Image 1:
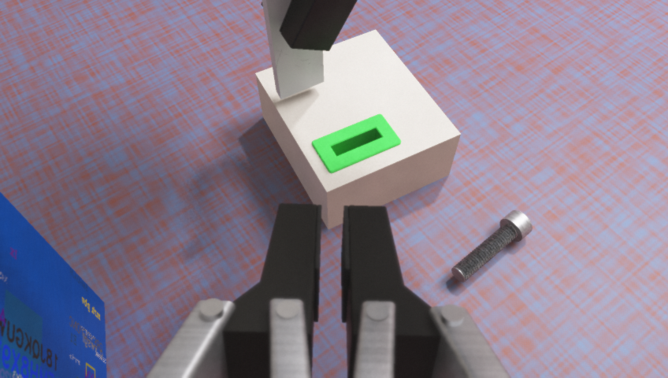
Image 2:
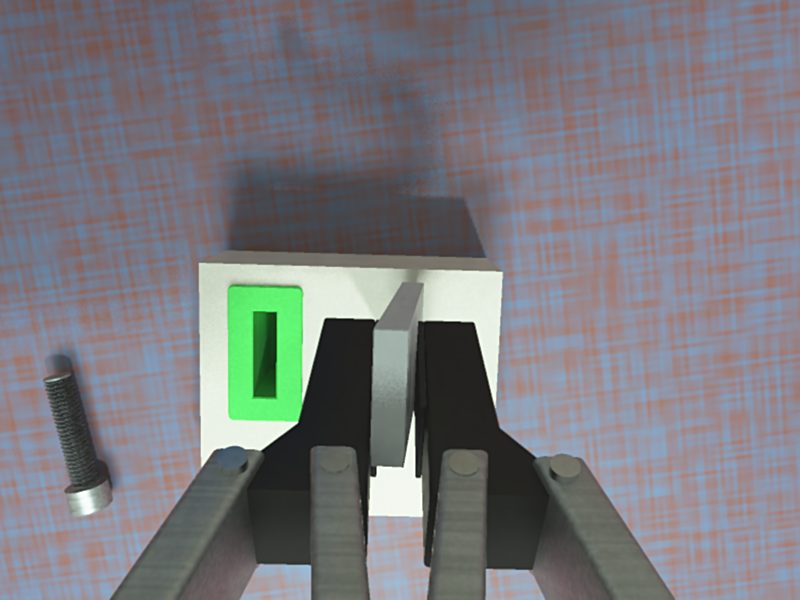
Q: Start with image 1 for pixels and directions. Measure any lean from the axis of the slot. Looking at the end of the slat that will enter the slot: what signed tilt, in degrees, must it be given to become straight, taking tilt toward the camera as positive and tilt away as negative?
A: 5°

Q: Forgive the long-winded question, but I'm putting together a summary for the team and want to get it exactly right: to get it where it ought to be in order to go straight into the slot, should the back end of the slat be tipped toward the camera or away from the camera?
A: Away

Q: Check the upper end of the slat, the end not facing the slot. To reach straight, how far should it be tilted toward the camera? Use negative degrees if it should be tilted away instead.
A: -5°

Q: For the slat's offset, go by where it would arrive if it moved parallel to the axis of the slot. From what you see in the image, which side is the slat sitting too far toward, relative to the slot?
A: The left

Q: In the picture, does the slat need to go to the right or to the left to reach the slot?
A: It needs to go to the right.

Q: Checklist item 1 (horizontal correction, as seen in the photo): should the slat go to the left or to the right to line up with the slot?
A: Right

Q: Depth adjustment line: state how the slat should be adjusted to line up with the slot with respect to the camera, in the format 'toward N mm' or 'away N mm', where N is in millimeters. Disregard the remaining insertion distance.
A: toward 29.5 mm

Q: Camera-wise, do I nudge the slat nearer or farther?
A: nearer

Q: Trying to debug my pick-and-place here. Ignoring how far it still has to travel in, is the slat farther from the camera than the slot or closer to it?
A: Farther
